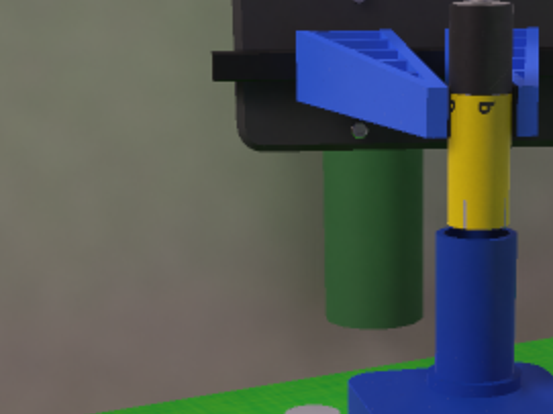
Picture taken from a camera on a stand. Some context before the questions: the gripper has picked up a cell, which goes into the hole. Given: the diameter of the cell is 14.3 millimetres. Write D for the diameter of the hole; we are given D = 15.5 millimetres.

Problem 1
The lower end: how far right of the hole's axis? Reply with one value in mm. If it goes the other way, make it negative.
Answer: 0
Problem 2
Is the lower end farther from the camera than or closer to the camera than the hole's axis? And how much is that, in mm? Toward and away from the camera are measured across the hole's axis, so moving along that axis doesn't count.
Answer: Can't tell exactly from this view: somewhere between 8 mm closer and 3 mm farther. I'd look again from closer, or from another side.
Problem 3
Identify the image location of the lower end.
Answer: [478, 225]
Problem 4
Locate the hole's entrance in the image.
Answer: [476, 232]
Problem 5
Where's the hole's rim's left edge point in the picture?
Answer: [443, 232]
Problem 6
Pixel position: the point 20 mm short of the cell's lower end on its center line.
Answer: [479, 138]
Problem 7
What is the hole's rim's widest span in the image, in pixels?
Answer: 66
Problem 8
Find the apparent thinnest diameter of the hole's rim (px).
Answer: 13
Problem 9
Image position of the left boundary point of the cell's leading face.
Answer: [447, 224]
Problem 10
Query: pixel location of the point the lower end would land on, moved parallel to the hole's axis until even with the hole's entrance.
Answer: [477, 233]
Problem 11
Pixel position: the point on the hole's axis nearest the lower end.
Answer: [476, 224]
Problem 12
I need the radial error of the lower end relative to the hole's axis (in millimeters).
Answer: 0
